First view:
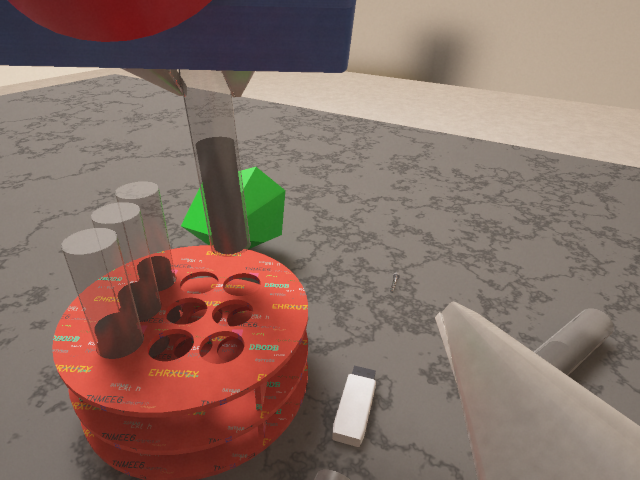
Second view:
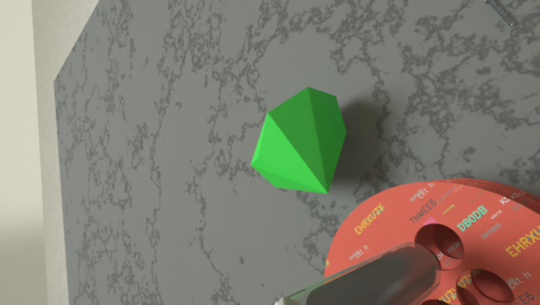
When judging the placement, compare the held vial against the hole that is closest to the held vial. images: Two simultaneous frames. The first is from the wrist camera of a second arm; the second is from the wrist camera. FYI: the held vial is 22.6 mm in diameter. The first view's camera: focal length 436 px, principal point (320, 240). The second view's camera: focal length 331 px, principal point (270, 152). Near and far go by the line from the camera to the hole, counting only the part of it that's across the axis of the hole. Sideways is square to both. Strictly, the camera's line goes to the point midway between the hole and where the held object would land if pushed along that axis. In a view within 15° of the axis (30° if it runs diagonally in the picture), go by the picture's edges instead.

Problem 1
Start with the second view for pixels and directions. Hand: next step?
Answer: Swing the held vial's tail end 2.5 deg towards the camera, pivoting on its tip. Move the held vial 2.7 mm up in the image and 3.4 mm towards the camera. Then slide it straight in.
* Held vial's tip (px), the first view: (231, 247)
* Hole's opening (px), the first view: (241, 284)
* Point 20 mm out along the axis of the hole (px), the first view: (239, 257)
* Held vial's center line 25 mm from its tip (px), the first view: (225, 209)
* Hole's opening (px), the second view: (437, 246)
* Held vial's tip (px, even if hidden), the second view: (414, 267)
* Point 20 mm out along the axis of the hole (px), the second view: (423, 254)
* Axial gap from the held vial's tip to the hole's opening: 28.3 mm
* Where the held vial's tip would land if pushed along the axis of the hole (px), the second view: (435, 254)
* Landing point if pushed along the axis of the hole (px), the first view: (235, 286)

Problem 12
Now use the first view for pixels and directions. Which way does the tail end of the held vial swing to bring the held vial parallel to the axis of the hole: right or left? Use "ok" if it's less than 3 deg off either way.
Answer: ok

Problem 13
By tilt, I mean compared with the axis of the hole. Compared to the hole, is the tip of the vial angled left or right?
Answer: Right.

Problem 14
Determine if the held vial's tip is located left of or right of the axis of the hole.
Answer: Left
